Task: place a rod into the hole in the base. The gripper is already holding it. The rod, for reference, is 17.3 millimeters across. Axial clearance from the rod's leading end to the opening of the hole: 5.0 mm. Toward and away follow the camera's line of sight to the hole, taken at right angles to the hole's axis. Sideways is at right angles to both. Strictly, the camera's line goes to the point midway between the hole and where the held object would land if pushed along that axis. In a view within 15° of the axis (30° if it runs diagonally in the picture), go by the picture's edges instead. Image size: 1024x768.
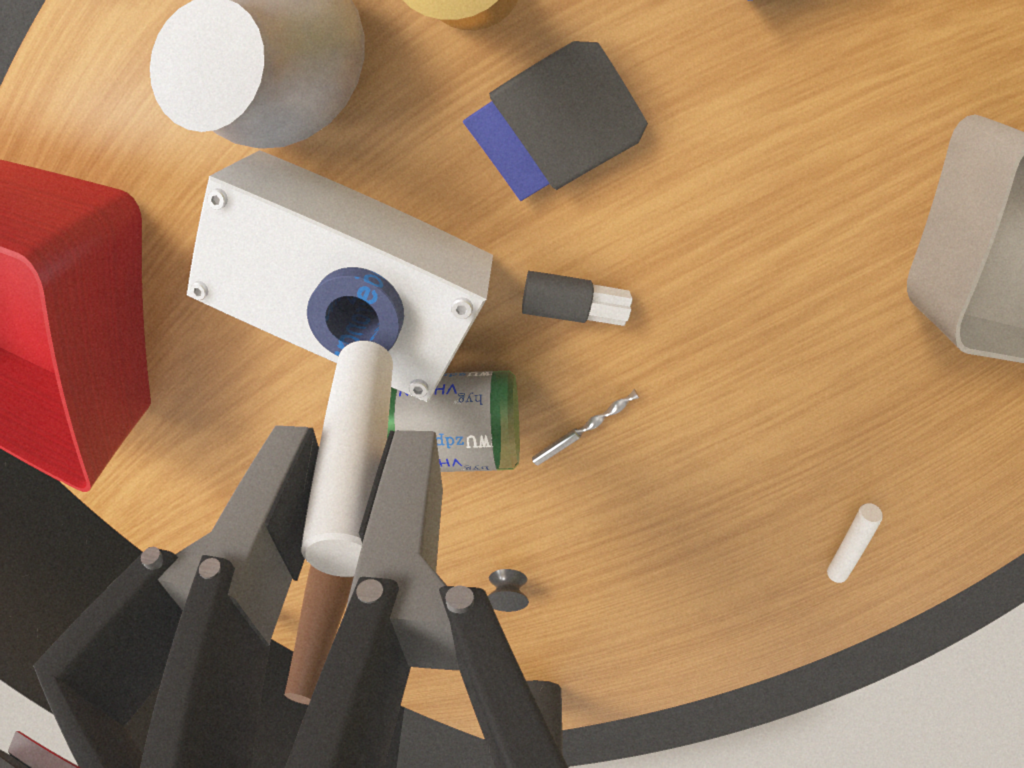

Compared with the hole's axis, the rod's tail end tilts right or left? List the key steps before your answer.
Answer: Tip at (365, 362)
50 mm back along its center line: (347, 488)
If it were straight, that would be at (316, 481)
The difference has a component of 31.2 px right
At about 4.16 px/mm, that's 31.2 / 4.16 = 7.5 mm
Its tail end leans asin(7.5 / 50) = 9° that way, so its tip points left
Answer: right
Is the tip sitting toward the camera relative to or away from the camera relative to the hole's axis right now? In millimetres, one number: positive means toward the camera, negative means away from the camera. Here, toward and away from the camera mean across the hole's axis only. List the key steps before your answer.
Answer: Tip at (365, 362), hole at (351, 321)
Gap along the axis ≈ 5.0 mm
Pushed straight in, it lands at (369, 353)
Its miss has a component of 20.6 px away from the camera
Scale that way ≈ 2.6 px/mm
Offset = 20.6 / 2.6 = 7.9 mm
Answer: -7.9
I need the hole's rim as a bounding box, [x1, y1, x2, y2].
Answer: [325, 295, 379, 345]
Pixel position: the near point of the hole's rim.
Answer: (362, 299)
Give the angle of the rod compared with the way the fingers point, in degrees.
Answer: 10 degrees
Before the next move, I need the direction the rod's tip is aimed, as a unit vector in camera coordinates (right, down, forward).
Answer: [-0.12, -0.63, 0.77]
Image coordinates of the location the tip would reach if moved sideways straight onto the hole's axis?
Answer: (347, 329)
